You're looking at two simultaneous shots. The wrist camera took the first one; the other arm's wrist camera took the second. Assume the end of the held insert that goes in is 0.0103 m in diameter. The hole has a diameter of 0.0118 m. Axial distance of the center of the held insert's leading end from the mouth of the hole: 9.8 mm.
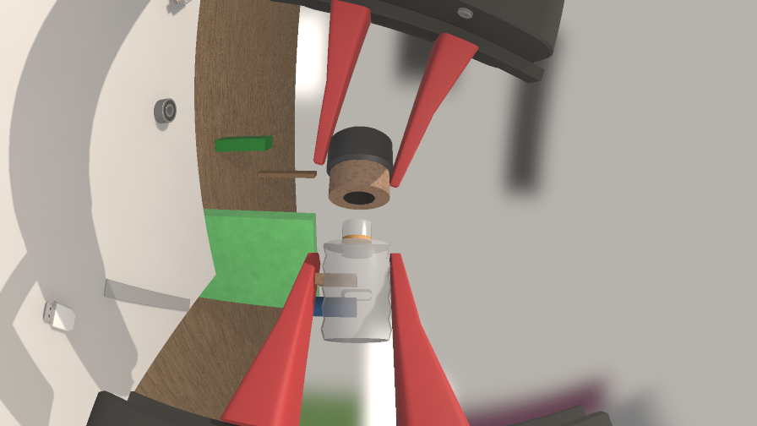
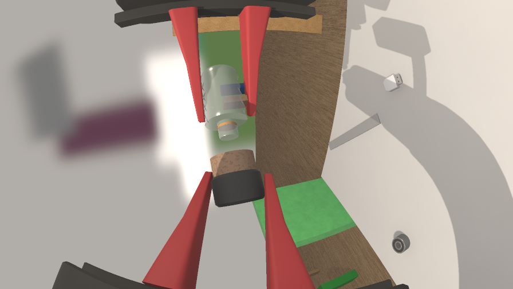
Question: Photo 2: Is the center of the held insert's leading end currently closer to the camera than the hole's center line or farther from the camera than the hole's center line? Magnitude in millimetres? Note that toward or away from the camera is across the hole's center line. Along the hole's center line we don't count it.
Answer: 0 mm
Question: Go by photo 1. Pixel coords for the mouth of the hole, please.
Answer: (359, 198)
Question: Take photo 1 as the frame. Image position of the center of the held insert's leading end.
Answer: (357, 223)
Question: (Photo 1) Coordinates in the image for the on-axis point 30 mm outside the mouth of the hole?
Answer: (357, 280)
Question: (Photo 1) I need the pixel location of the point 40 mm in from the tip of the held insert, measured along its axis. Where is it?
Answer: (356, 339)
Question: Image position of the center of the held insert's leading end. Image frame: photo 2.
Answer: (229, 137)
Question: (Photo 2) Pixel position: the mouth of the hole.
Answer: (231, 156)
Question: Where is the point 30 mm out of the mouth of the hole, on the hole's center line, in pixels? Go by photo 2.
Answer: (222, 104)
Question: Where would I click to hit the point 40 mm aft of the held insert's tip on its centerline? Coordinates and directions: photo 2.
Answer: (218, 75)
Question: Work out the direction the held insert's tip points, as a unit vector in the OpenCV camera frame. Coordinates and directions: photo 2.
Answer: [0.22, 0.94, -0.25]
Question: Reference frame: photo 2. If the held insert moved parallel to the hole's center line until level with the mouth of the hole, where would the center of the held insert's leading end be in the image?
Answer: (232, 155)
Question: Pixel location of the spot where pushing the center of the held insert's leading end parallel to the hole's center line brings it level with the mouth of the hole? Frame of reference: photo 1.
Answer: (357, 197)
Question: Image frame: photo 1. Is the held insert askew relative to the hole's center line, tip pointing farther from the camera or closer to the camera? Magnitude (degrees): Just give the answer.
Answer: 0°
